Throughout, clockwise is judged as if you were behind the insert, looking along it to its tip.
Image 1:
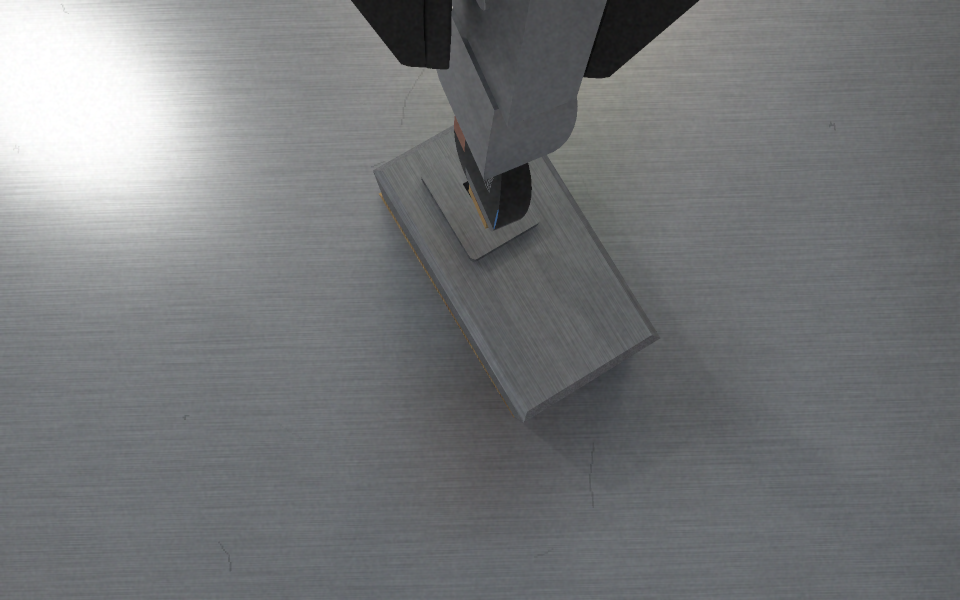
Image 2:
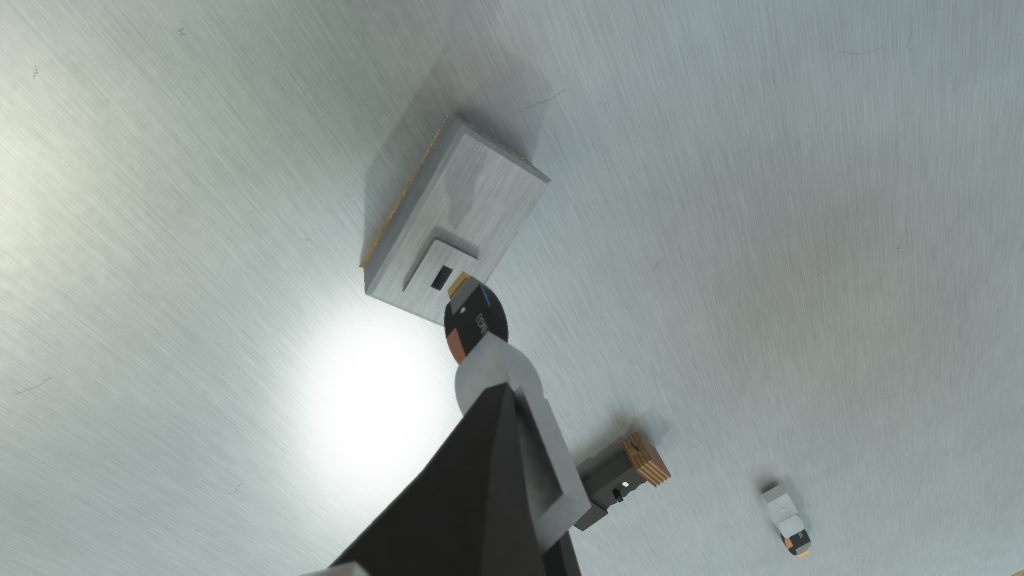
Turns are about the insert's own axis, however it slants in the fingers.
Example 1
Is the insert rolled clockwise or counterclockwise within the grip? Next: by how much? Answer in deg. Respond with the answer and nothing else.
counterclockwise, 26 degrees
